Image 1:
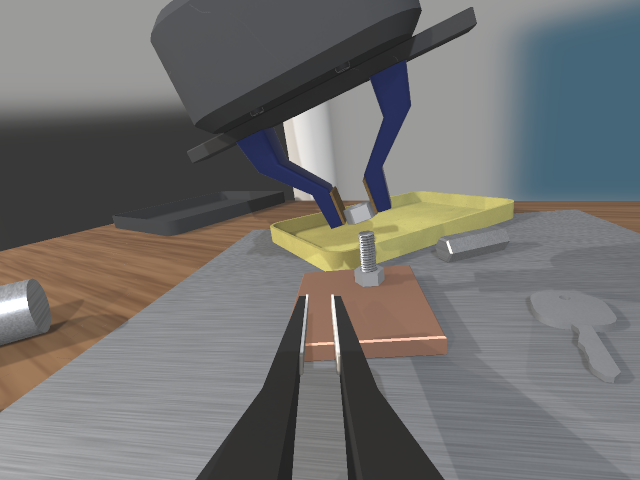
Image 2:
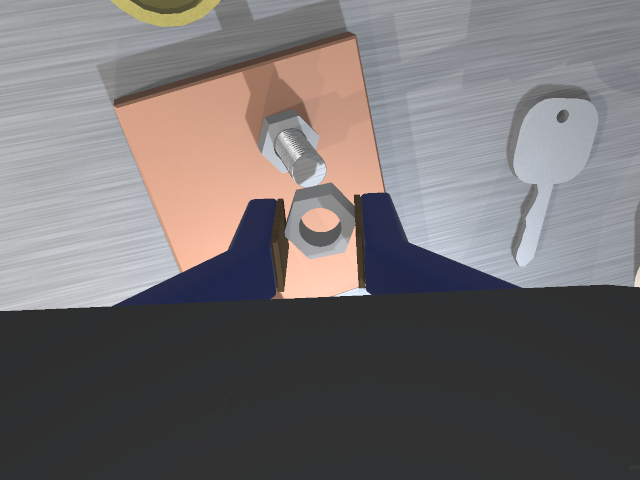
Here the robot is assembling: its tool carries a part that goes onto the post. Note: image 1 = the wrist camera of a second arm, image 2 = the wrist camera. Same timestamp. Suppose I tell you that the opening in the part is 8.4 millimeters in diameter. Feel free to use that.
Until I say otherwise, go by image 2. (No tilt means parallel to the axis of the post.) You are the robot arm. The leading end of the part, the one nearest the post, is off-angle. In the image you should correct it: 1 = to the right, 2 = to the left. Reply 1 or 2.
2
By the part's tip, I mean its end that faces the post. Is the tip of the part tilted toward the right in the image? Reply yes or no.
yes
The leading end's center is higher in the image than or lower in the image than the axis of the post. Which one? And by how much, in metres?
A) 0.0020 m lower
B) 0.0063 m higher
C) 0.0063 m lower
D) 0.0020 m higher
C
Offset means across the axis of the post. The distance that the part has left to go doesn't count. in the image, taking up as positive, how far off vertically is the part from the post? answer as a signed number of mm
-6.3 mm
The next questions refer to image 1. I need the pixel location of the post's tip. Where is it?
(366, 232)
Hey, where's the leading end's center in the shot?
(363, 219)
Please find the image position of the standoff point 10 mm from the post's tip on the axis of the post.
(364, 212)
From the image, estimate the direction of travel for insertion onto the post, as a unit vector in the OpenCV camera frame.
[0.11, 0.95, 0.28]
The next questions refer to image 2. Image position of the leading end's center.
(320, 213)
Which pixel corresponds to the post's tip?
(309, 171)
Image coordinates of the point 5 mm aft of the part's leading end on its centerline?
(320, 223)
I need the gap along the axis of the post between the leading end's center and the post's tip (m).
0.0084 m
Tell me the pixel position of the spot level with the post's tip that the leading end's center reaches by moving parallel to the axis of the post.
(311, 198)
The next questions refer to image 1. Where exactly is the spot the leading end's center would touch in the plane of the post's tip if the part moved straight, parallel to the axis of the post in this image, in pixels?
(364, 236)
